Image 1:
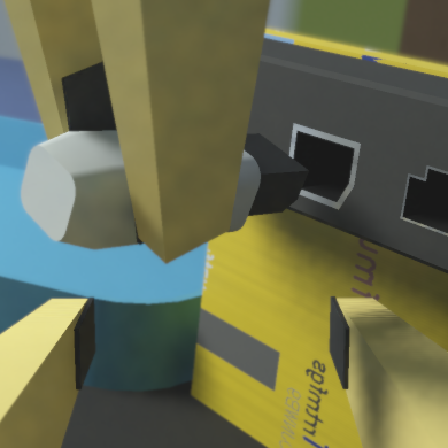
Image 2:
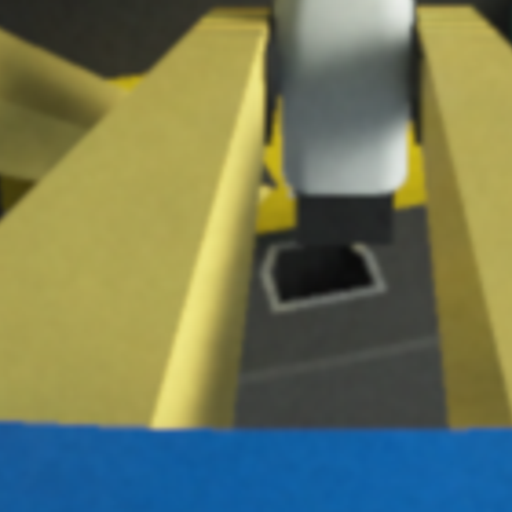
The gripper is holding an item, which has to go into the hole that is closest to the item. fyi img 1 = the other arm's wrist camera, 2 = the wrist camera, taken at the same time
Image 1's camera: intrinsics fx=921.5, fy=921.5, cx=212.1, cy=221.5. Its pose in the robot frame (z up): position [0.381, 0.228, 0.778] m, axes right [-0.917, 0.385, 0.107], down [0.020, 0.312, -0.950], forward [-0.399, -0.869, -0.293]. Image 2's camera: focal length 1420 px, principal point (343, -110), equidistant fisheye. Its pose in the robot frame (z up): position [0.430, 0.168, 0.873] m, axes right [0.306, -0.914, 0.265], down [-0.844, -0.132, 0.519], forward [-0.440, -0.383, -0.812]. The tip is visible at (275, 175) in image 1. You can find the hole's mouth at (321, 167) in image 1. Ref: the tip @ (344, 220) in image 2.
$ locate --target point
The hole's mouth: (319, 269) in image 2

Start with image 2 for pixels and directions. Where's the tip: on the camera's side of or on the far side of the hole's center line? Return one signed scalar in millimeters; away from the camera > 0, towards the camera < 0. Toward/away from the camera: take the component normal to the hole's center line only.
+3
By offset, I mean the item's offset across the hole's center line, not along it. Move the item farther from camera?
No
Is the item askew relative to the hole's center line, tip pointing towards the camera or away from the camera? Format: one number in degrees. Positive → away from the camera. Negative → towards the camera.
+3
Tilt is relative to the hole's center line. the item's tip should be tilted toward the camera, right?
yes
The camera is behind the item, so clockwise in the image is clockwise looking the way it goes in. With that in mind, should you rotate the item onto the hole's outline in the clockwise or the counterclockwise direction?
Rotate it in the counterclockwise direction.
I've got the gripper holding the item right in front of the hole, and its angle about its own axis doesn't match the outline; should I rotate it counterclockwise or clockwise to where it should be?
Rotate it 15° counterclockwise.
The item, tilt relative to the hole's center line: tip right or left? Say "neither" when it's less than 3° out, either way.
neither
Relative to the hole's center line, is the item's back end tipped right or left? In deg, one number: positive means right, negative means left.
-1
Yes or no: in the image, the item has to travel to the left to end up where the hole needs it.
Yes
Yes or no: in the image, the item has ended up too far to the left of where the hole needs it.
No
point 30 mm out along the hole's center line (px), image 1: (191, 181)
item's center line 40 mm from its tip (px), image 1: (91, 189)
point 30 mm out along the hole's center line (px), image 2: (321, 112)
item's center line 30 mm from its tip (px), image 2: (343, 62)
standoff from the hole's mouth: 7 mm
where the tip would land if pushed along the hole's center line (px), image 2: (343, 254)
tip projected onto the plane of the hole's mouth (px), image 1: (303, 172)
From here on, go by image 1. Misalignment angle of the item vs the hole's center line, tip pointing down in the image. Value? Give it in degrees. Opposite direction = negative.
+1
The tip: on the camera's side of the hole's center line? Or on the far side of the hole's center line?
far side
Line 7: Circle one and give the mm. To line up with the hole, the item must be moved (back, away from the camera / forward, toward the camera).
Forward, toward the camera, 5 mm
